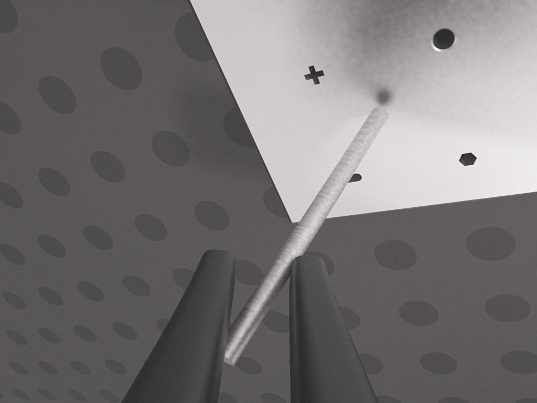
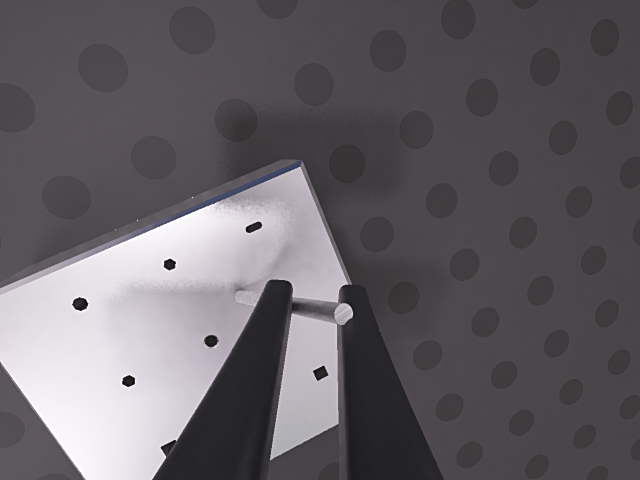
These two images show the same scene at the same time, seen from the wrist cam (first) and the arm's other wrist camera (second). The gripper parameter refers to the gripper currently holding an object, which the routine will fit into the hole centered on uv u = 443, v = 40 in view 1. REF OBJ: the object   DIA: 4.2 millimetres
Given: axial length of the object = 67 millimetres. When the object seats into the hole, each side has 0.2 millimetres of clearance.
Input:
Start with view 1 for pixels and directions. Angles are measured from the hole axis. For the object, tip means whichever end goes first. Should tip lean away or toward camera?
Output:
away
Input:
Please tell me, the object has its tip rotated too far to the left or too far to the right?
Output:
Too far to the right.
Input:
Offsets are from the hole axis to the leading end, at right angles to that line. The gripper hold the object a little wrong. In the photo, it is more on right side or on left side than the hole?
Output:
Left side
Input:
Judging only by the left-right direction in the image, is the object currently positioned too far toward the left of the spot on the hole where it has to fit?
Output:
Yes
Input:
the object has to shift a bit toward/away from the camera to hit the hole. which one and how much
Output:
toward, 16.9 mm
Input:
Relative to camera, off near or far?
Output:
Far
